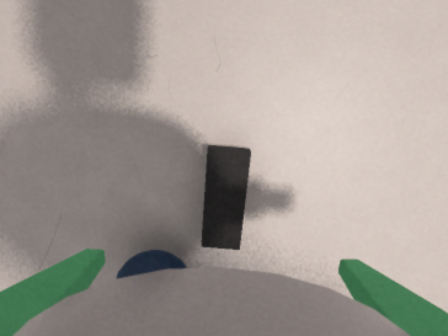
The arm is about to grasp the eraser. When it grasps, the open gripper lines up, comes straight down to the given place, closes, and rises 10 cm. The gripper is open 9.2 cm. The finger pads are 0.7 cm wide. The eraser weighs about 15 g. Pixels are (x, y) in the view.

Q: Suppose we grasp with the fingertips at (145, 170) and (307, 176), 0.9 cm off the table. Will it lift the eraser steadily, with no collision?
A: Yes.
